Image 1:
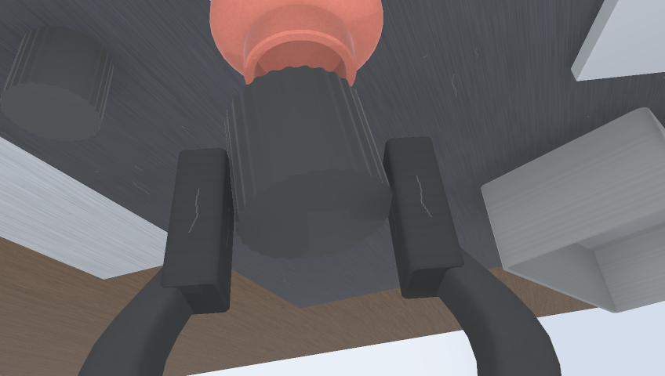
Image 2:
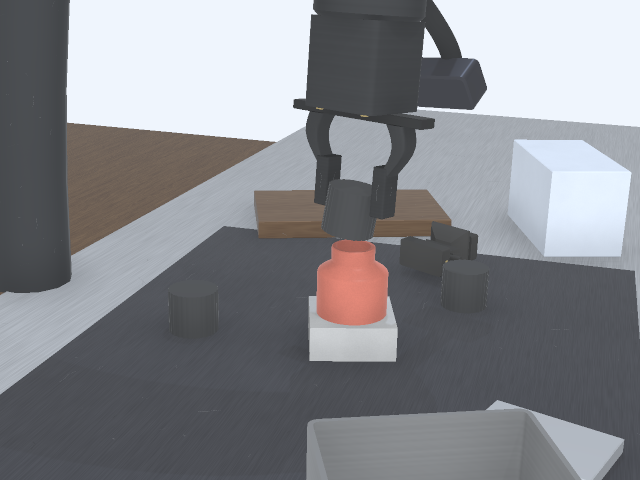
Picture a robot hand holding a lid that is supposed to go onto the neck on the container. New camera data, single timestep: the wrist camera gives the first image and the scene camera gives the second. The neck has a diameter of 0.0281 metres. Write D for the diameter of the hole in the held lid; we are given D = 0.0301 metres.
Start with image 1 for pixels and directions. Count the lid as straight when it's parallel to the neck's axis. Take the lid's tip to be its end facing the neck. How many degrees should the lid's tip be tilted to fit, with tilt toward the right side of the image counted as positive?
7°
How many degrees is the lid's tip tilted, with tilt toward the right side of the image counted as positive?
-7°
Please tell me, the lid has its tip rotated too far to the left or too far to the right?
Too far to the left.
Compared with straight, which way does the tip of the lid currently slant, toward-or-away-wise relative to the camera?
Away from the camera
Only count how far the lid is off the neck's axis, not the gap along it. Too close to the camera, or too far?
Too far.
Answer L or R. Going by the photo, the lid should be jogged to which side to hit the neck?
R
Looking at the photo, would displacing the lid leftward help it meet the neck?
No
